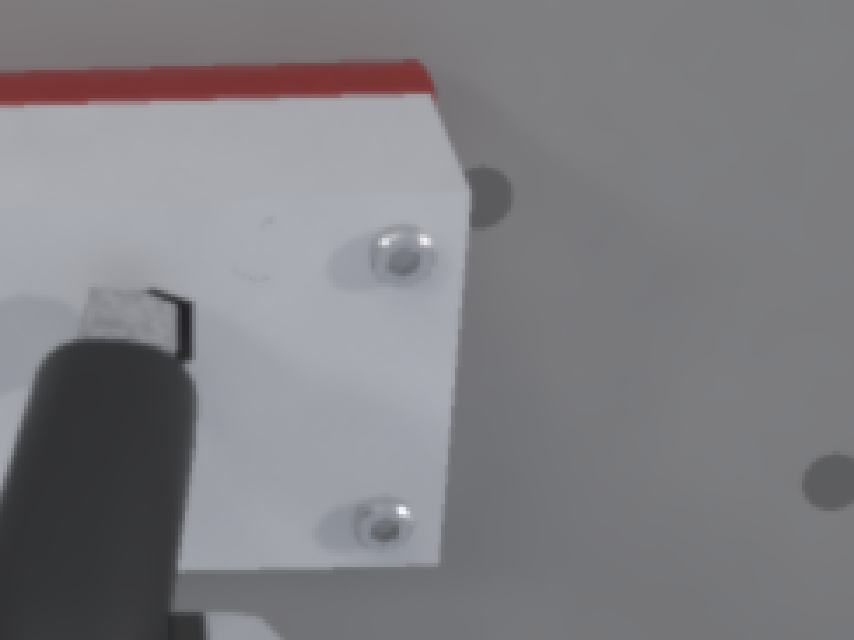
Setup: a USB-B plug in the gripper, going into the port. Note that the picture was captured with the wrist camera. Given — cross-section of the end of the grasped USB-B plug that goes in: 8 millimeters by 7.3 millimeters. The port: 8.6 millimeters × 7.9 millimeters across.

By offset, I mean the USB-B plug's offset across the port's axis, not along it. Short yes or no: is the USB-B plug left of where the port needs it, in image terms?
Yes
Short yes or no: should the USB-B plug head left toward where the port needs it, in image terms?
No
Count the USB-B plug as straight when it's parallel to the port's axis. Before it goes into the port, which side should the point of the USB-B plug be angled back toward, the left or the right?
It should be angled back toward the left.
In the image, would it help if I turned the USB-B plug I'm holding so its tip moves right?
No
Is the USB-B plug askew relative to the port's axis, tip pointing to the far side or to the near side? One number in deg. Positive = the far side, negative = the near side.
1
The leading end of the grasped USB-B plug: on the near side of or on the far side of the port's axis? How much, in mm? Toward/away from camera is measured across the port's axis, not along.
Near side, 2.1 mm
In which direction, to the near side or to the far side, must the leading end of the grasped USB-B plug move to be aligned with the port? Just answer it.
Far side
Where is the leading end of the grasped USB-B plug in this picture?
[133, 329]
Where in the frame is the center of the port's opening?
[148, 332]
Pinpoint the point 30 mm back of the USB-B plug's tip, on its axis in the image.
[83, 558]
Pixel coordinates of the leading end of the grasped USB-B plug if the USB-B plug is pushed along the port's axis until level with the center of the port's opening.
[132, 312]
